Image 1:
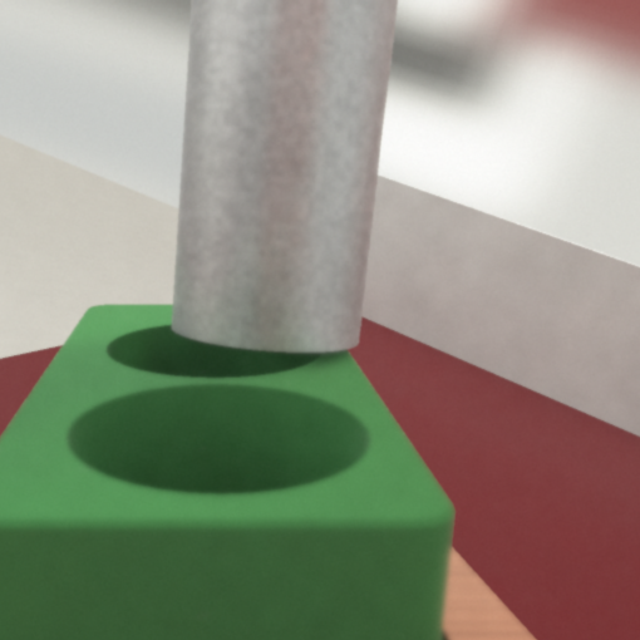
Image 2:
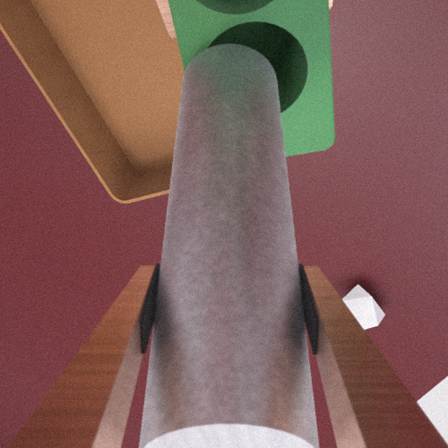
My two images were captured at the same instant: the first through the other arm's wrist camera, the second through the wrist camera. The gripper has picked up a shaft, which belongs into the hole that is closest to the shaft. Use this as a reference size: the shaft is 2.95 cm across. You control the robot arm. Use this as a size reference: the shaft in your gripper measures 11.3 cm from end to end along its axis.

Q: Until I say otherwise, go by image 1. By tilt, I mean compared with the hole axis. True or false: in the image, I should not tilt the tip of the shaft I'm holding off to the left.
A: True
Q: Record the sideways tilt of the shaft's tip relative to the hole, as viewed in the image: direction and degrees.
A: Left, 4°
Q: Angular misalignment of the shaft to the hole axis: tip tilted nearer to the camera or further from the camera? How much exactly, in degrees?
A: 4° nearer
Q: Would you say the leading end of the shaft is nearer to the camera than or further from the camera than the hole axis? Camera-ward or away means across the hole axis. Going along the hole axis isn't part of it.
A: further
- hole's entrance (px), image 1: (213, 346)
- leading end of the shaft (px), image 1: (264, 333)
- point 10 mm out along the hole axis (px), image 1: (214, 283)
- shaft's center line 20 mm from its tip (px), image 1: (275, 204)
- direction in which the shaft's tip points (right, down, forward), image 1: [-0.07, 0.97, 0.22]
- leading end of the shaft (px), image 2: (229, 87)
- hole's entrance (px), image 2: (253, 74)
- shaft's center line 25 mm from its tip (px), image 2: (229, 136)
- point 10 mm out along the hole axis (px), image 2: (256, 89)
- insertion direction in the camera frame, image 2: [-0.05, -0.62, 0.78]
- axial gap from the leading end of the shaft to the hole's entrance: 2 mm
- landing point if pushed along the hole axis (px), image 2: (229, 84)
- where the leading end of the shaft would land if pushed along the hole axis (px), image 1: (264, 343)
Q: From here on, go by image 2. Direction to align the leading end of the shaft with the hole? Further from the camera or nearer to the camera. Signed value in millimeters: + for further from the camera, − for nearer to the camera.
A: -2
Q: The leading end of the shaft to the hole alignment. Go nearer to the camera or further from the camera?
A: nearer
